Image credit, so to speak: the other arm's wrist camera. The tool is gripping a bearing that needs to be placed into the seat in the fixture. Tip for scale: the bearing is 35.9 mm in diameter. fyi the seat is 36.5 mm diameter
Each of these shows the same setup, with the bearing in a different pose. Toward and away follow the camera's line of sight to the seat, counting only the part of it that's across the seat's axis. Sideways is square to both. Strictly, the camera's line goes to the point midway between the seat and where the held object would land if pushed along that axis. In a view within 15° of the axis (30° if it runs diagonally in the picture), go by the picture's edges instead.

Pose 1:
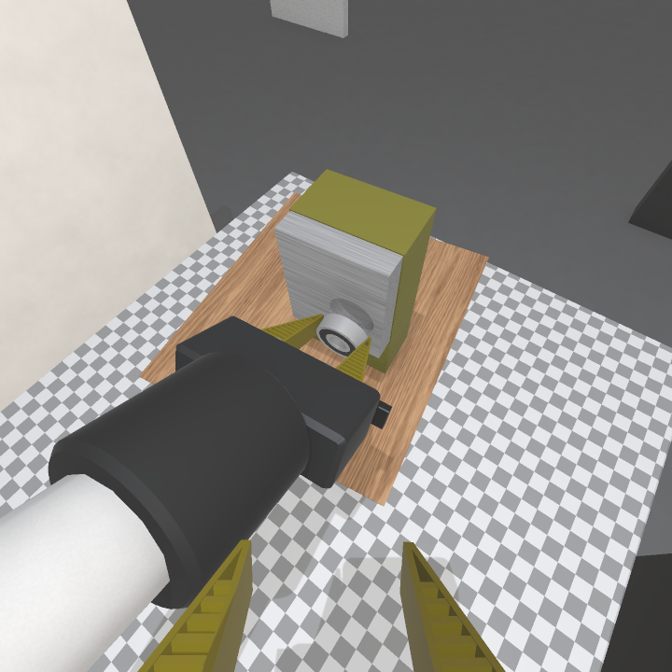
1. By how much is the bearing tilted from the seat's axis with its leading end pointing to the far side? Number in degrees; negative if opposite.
-2.0
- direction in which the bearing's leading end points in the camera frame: [0.51, -0.76, 0.41]

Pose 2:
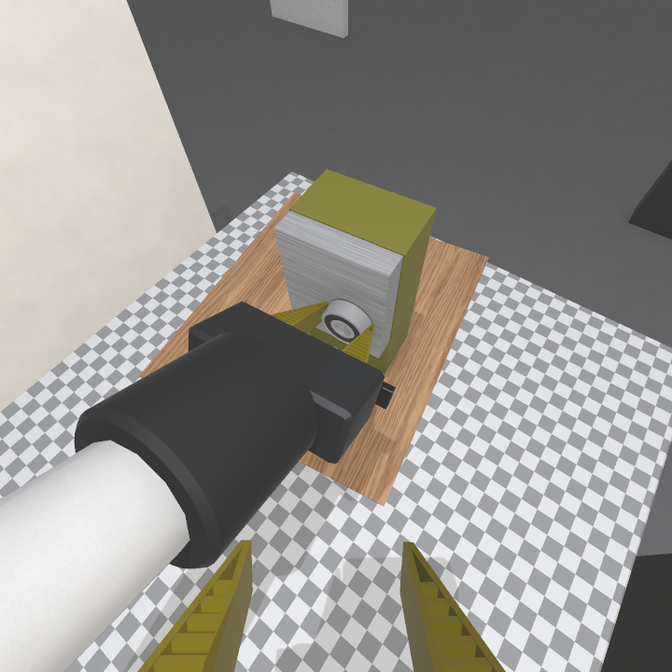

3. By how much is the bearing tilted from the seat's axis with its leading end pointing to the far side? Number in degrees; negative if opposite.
0.0
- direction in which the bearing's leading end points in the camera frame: [0.51, -0.74, 0.44]

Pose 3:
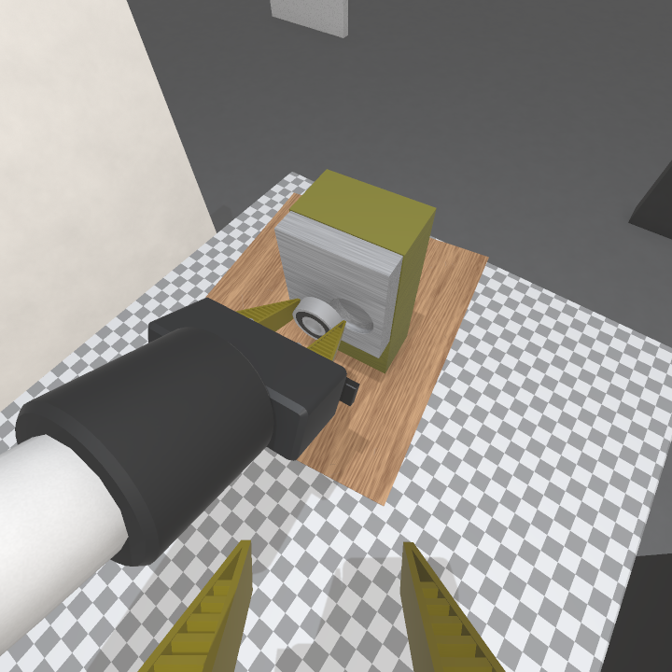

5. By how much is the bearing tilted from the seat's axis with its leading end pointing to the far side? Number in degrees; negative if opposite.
0.0
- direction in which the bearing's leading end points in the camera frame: [0.51, -0.74, 0.44]

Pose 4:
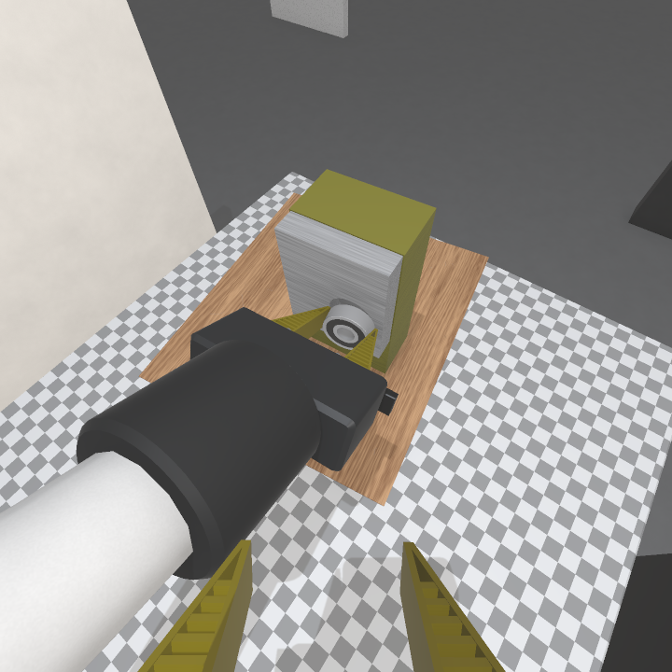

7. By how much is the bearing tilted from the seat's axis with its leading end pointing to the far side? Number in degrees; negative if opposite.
7.8
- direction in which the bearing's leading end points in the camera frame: [0.38, -0.74, 0.56]

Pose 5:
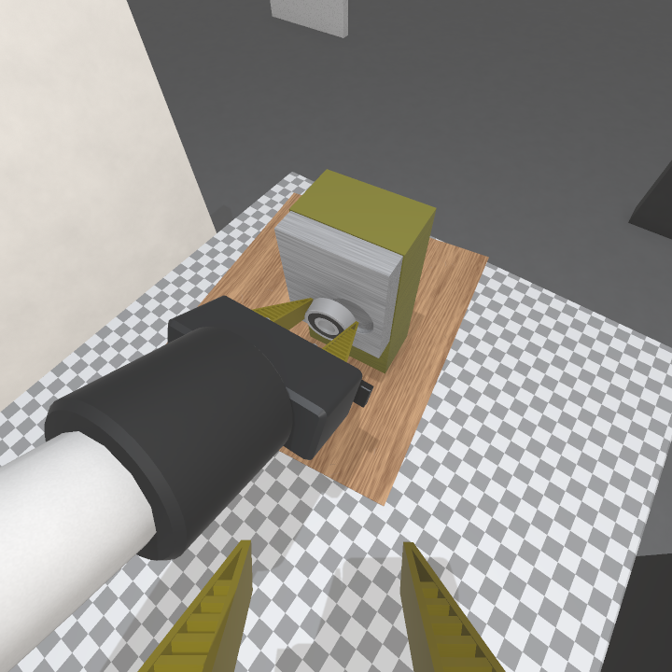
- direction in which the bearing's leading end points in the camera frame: [0.44, -0.78, 0.44]

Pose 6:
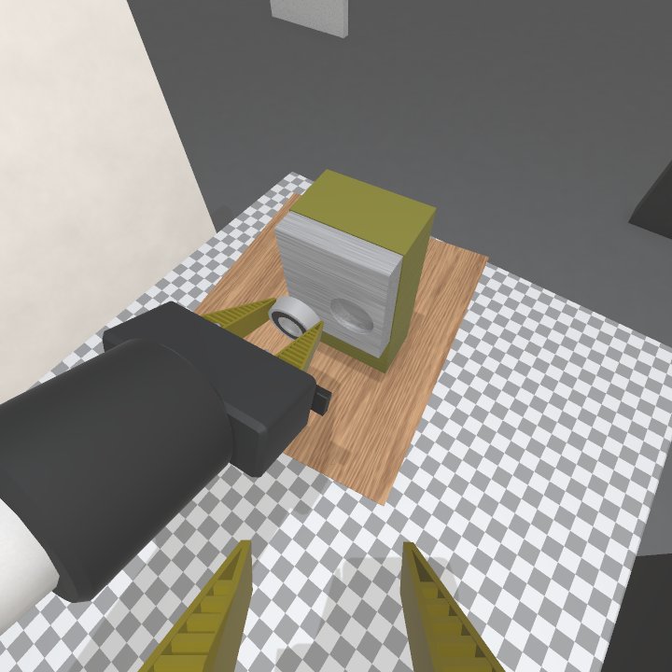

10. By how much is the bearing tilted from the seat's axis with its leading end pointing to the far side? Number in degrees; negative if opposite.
0.0
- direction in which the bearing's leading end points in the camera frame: [0.51, -0.74, 0.44]

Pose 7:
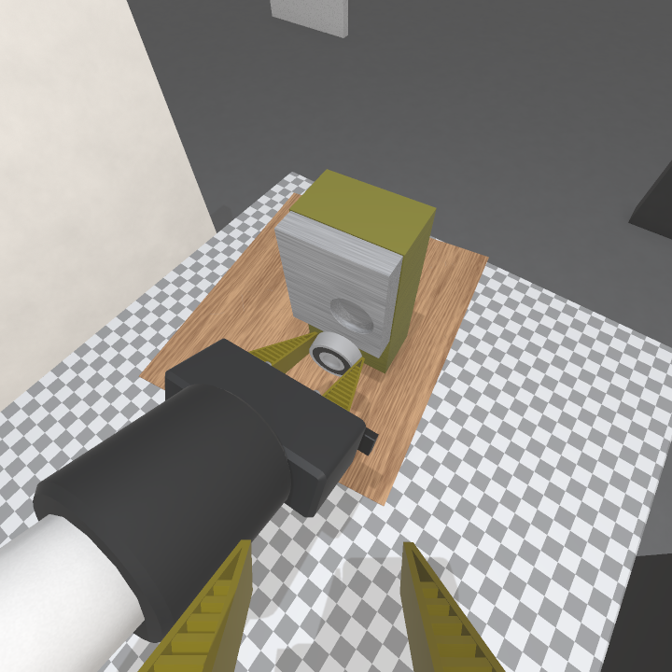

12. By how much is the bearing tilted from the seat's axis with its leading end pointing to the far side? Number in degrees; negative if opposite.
4.1
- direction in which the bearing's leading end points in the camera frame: [0.45, -0.74, 0.50]
